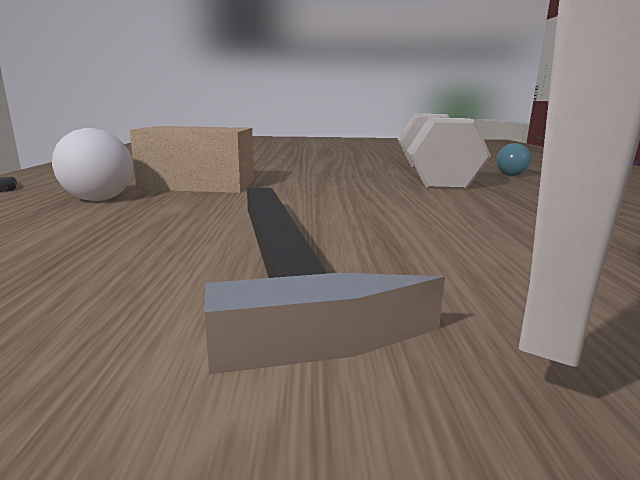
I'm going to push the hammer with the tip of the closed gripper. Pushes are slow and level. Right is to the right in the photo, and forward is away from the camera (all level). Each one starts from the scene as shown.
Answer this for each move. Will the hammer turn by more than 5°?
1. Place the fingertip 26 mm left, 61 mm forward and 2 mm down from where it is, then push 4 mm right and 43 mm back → Yes.
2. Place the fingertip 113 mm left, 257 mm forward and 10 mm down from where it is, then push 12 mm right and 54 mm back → No.
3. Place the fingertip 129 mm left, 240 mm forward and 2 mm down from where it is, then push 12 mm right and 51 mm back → No.
